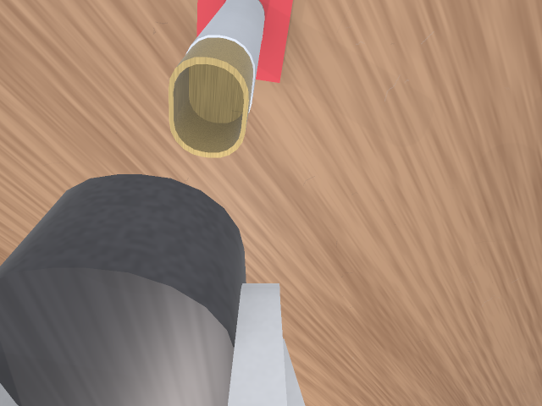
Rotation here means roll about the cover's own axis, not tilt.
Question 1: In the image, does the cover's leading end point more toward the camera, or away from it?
away
